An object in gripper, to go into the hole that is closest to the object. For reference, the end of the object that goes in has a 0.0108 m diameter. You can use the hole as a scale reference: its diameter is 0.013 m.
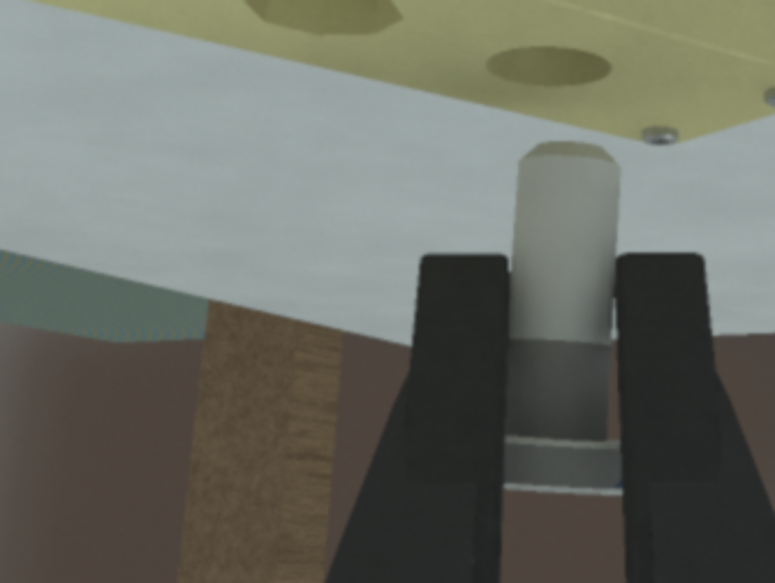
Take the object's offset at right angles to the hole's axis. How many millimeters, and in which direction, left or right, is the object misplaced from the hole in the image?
2.5 mm, right
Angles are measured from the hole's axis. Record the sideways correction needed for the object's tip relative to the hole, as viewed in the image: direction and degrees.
Left, 2°
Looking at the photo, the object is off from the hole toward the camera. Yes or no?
No
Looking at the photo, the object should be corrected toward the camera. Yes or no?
Yes
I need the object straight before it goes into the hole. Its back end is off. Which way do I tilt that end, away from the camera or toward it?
Toward the camera.
